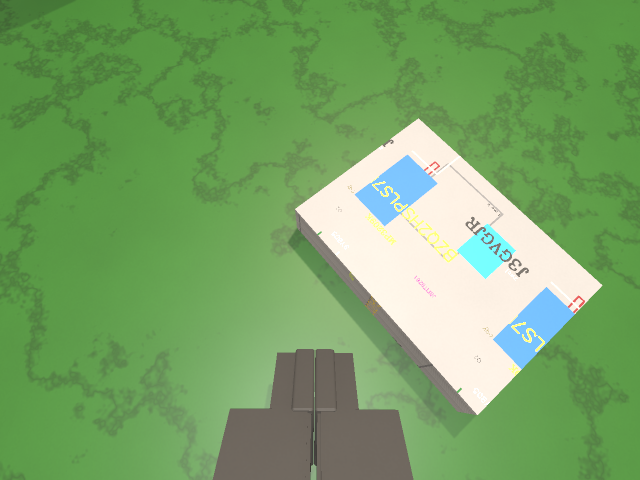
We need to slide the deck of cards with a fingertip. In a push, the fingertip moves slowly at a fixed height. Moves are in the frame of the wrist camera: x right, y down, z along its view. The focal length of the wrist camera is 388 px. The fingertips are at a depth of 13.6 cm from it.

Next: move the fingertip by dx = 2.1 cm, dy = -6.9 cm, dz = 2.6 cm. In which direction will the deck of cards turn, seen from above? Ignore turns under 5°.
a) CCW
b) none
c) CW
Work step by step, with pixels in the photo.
The push goes from (314, 376) to (365, 188).
In the photo, it goes mostly up.
The center of mass is at (436, 254). Projected to the push's height, it's at (440, 250).
The push's line passes left of the center of mass.
Pushing up, left of the center of mass, turns it clockwise.
Answer: c
